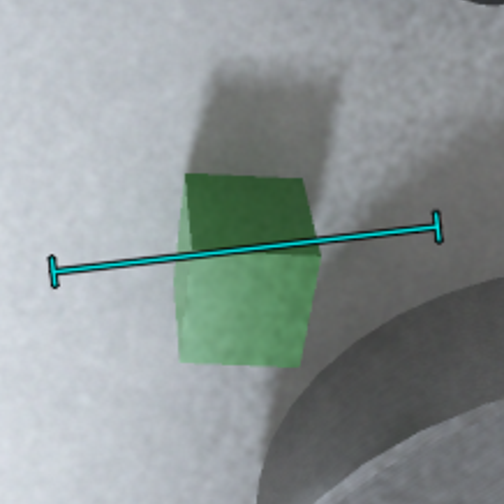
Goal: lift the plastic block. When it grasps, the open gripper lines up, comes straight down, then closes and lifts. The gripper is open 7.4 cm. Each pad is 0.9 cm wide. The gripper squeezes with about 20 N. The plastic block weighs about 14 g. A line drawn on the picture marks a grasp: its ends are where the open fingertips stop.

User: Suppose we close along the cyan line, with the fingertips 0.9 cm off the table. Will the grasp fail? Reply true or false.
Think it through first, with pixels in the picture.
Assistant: Open fingertips: (53, 271) and (437, 226)
Way in: clear.
The fingers overlap it by 1.9 cm from their tips.
Width at the pads: 2.4 cm
Once gripped, the pads press on it about 10° from head-on.
Weight: about 14 g
Center of mass: (241, 269), 0.1 cm horizontally from the middle of where it's gripped
The pads can hold that.
Answer: false
